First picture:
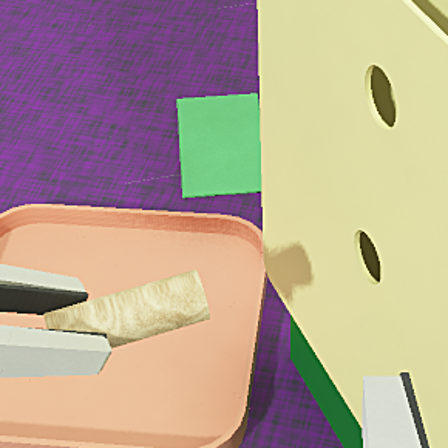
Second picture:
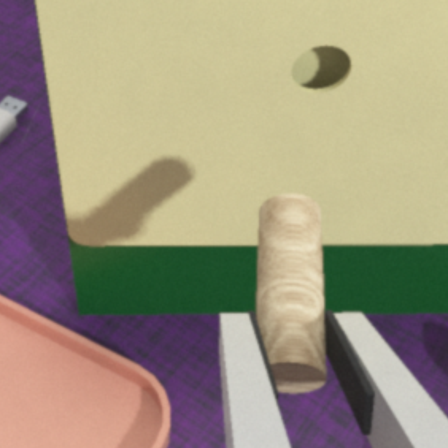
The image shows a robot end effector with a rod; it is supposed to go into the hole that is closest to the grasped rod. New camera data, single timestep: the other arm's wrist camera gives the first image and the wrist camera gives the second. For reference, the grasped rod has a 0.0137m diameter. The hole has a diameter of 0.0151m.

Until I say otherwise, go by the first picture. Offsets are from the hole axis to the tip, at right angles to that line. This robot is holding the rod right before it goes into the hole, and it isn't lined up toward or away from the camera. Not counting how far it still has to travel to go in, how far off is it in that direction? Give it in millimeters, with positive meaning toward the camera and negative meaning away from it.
-13 mm
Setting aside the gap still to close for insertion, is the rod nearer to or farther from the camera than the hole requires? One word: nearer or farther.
farther
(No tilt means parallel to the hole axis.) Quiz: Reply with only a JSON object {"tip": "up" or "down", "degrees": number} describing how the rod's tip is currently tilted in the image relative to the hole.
{"tip": "down", "degrees": 2}
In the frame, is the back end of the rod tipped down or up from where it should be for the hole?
up
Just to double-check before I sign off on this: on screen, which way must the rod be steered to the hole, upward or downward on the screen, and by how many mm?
Downward, 5 mm
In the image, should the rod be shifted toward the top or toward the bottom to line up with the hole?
Toward the bottom
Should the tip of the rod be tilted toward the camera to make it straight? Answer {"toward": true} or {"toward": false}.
{"toward": false}
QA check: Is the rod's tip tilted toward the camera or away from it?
The tip is tilted 7° toward the camera.
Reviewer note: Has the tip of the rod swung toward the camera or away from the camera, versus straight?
The tip has swung 7° toward the camera.
